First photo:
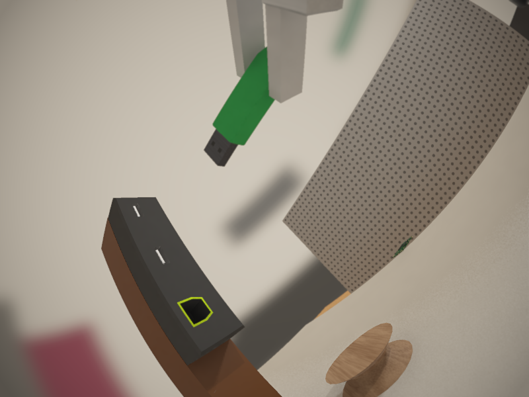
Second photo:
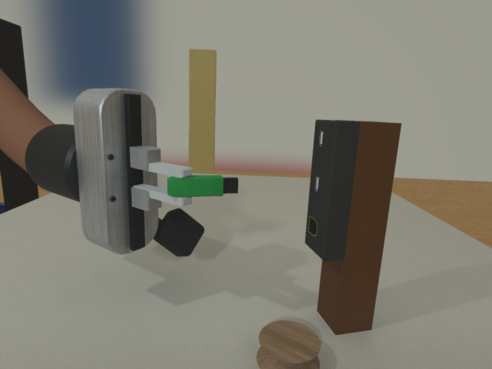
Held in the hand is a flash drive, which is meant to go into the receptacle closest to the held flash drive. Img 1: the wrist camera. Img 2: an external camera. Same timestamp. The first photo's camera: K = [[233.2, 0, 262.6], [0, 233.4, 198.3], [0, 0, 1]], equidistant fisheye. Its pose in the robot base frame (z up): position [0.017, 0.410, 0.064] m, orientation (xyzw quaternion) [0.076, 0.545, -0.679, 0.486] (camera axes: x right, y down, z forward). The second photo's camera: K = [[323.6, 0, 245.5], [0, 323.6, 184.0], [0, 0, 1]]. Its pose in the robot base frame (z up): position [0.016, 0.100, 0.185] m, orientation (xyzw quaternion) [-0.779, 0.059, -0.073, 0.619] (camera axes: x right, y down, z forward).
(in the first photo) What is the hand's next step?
It's lined up and straight, so guide it straight in.
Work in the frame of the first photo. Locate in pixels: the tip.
[213, 158]
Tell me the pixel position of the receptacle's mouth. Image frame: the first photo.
[161, 255]
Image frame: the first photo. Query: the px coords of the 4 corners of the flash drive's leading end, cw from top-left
[203, 150], [210, 151], [224, 167], [217, 166]
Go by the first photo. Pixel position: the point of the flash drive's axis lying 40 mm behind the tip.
[264, 78]
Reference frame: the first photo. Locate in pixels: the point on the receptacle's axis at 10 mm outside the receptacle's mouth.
[167, 244]
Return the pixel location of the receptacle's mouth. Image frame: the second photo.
[316, 183]
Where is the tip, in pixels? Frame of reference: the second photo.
[237, 185]
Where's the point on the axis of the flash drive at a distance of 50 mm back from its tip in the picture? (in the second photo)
[171, 186]
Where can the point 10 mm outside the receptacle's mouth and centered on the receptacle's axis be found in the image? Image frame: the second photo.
[305, 183]
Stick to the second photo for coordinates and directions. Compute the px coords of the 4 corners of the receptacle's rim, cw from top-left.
[316, 175], [318, 176], [317, 191], [314, 190]
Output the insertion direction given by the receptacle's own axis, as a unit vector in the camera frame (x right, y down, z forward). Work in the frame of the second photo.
[0.97, -0.02, 0.25]
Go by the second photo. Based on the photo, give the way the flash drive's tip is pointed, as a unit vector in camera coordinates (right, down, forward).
[0.97, -0.02, 0.24]
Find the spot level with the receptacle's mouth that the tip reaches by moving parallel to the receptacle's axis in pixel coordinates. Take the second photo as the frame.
[316, 183]
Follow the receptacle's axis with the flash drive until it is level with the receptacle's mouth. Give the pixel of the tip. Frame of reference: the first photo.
[161, 255]
